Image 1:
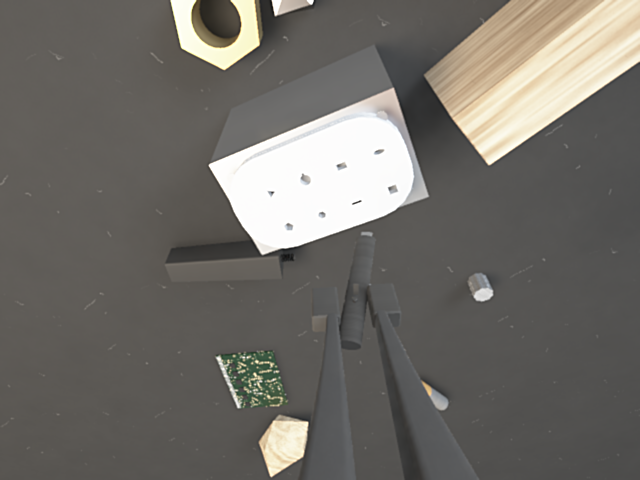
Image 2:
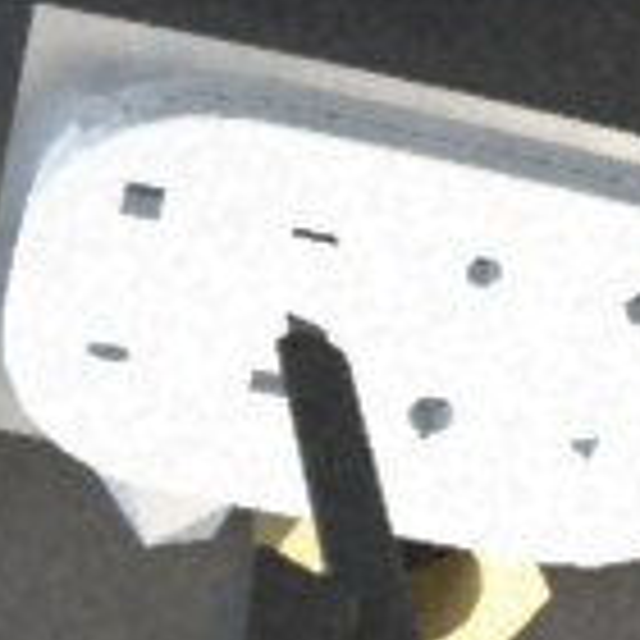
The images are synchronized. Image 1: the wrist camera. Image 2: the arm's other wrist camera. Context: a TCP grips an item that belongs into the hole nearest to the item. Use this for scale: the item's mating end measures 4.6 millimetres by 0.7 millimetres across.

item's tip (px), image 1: [366, 232]
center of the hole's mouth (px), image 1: [356, 202]
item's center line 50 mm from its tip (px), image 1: [352, 318]
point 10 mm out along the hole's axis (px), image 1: [357, 212]
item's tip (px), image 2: [305, 321]
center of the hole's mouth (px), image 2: [315, 236]
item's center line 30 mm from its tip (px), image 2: [361, 557]
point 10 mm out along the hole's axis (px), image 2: [314, 295]
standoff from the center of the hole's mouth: 21 mm
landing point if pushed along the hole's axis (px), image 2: [307, 193]
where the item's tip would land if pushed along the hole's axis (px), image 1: [364, 209]
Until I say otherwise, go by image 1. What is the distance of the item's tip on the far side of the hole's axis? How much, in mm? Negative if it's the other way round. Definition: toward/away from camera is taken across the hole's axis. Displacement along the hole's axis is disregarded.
4
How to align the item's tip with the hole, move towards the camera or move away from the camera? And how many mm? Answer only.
towards, 4 mm
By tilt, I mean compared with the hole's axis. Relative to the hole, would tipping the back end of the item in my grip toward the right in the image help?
Yes
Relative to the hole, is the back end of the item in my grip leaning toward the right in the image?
No
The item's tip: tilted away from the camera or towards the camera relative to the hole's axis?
towards
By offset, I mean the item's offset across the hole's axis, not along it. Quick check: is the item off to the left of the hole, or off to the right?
It's off to the right.
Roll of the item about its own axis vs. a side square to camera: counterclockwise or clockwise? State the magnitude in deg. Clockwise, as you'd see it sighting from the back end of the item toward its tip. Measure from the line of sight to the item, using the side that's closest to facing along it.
counterclockwise, 6.7°
